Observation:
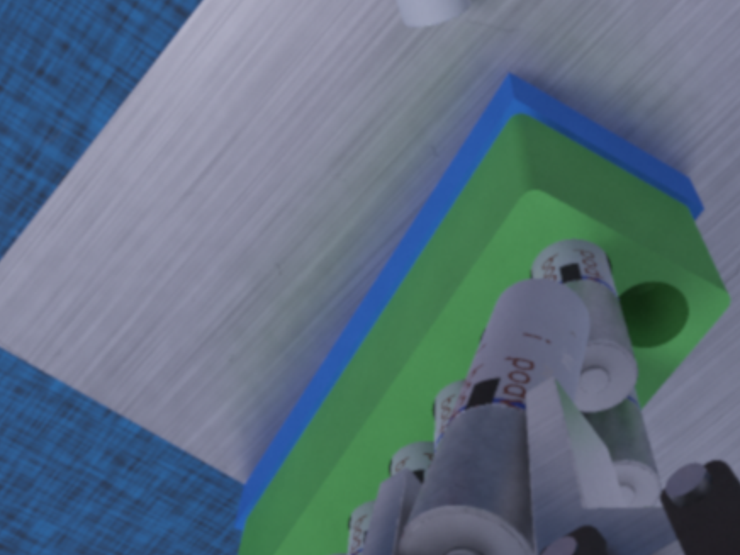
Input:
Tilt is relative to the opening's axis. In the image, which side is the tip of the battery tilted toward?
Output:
Right
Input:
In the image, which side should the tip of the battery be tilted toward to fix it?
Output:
Left
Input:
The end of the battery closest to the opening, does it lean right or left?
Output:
It leans right.
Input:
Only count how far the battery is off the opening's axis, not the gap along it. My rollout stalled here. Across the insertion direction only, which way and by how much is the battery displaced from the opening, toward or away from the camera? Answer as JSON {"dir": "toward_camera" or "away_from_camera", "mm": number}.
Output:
{"dir": "toward_camera", "mm": 38}
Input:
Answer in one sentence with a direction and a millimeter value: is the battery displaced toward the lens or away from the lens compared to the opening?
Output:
It is displaced 38 mm toward the lens.
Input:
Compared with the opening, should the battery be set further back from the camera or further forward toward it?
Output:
Further back
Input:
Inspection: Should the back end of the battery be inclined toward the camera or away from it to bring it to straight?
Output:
The back end should be inclined 7.9° away from the camera.
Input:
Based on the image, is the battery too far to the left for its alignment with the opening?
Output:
Yes
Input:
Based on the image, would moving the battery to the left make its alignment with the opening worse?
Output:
Yes
